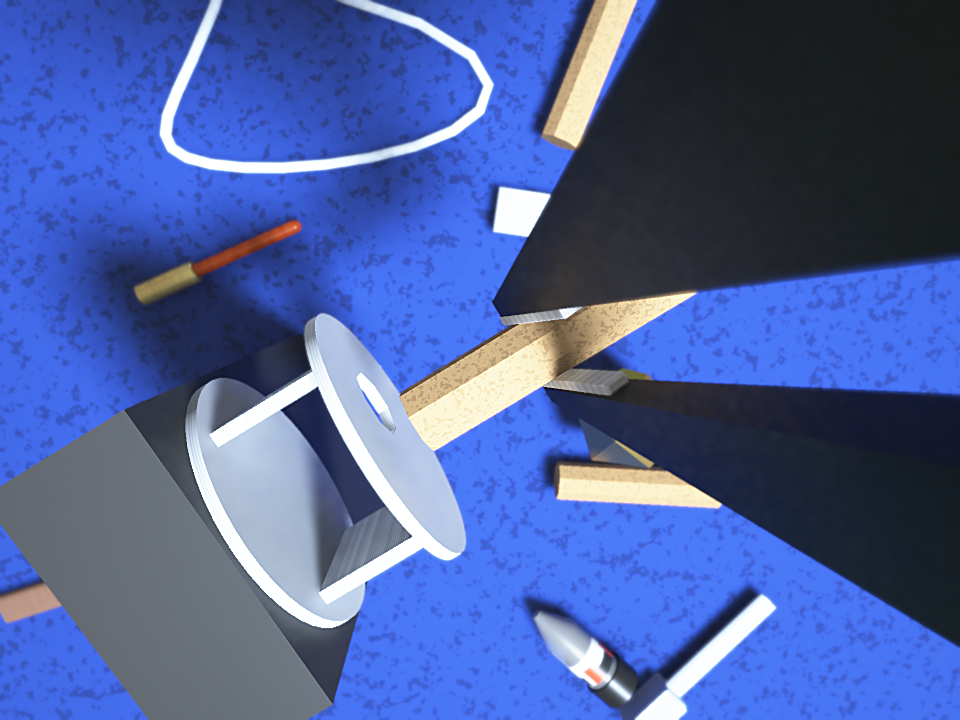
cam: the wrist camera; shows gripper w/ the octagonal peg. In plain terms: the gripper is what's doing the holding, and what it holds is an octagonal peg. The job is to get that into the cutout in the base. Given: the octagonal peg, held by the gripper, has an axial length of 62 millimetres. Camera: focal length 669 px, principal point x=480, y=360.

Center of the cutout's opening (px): x=377, y=403
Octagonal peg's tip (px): x=417, y=420
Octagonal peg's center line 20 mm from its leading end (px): x=500, y=370
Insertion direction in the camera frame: [-0.85, 0.52, 0.04]
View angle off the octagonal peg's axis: 80.3°
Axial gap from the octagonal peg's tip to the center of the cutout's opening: 8 mm
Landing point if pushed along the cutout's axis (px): x=384, y=440
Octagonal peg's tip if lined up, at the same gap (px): x=407, y=385
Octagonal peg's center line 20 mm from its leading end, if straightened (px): x=500, y=370
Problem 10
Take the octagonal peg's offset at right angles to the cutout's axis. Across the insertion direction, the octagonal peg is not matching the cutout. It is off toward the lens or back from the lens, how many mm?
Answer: Toward the lens, 13 mm.
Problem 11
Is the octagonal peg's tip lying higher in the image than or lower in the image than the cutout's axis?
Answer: Lower
